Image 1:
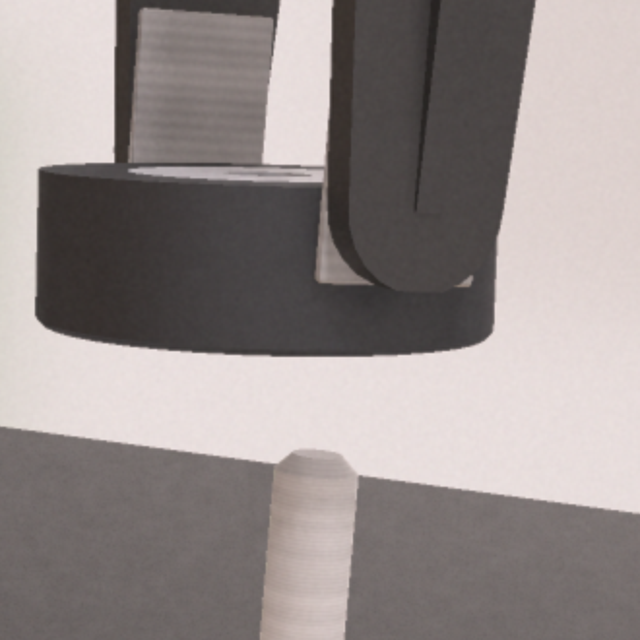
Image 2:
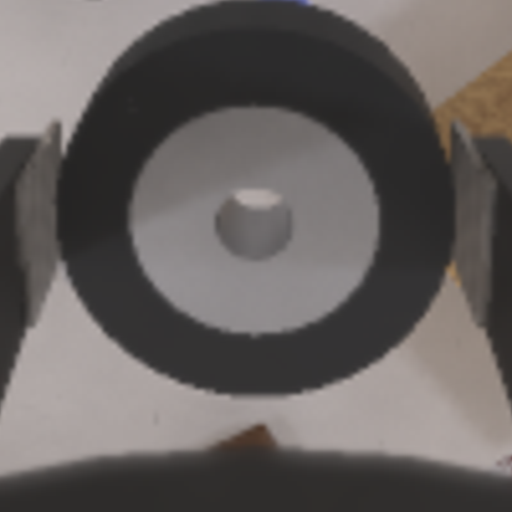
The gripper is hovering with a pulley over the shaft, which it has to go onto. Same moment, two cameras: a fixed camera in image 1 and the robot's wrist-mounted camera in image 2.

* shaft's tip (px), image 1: x=317, y=454
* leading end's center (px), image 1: x=262, y=328
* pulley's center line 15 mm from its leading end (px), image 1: x=267, y=195
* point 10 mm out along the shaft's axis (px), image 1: x=325, y=366
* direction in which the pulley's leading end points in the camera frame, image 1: [-0.03, 0.99, 0.10]
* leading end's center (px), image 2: x=259, y=175
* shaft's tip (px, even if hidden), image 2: x=296, y=111
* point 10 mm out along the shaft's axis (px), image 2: x=298, y=131
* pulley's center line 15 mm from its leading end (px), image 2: x=255, y=217
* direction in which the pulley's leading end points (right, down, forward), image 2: [0.04, -0.35, 0.94]
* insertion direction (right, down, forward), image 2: [0.00, -0.31, 0.95]
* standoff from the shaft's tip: 13.4 mm
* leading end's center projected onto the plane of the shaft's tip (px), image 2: x=258, y=146
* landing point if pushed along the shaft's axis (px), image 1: x=253, y=444

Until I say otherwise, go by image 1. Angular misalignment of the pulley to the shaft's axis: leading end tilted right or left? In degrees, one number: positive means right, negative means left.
2.9

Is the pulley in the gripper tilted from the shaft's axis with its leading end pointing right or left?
right

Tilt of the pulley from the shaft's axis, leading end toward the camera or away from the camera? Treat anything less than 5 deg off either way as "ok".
ok

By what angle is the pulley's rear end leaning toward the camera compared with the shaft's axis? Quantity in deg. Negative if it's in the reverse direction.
-0.7

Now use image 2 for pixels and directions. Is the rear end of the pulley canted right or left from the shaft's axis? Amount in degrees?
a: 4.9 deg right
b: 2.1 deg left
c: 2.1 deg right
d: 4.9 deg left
b

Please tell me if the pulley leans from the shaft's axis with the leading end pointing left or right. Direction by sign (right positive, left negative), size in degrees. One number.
2.1
